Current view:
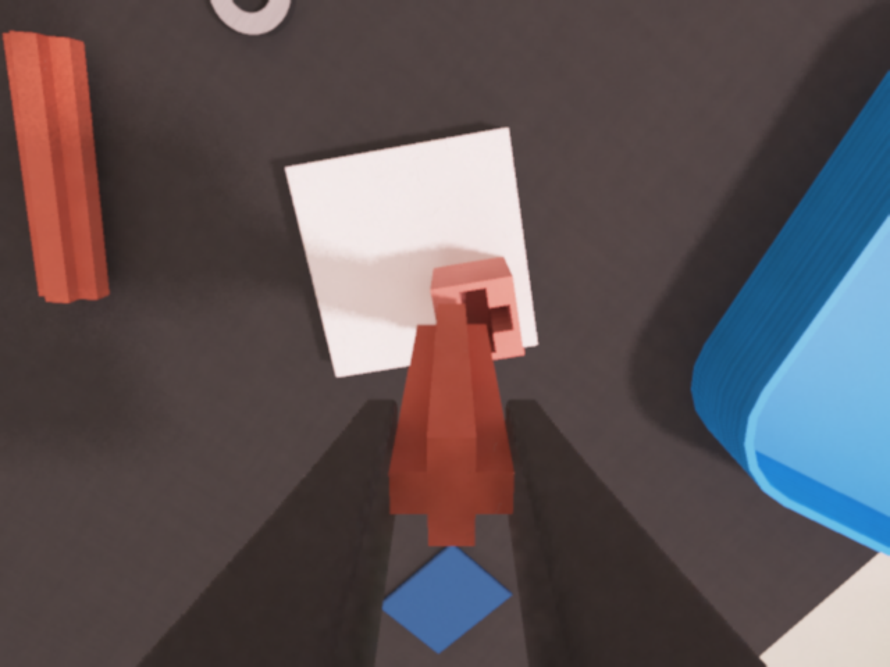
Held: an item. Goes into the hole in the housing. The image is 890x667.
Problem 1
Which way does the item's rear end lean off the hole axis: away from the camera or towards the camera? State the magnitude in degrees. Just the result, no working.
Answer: 0.0°

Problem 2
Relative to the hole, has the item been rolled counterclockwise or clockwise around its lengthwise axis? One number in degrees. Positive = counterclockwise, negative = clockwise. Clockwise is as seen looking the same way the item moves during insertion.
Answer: -9.7

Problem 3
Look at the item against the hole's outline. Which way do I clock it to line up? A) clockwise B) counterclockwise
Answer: B

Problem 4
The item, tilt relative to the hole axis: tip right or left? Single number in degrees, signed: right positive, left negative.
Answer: 0.0

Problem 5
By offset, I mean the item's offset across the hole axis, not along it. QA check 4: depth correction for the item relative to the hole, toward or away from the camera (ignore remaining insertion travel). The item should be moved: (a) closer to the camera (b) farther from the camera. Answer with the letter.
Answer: a

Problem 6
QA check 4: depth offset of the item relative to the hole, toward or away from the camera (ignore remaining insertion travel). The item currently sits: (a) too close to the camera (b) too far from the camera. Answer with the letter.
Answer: b
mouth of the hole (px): (478, 322)
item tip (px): (451, 337)
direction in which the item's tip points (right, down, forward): [0.00, -0.30, 0.95]
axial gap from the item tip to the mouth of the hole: 3 mm
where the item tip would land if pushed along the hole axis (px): (451, 333)
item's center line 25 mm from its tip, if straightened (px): (451, 370)
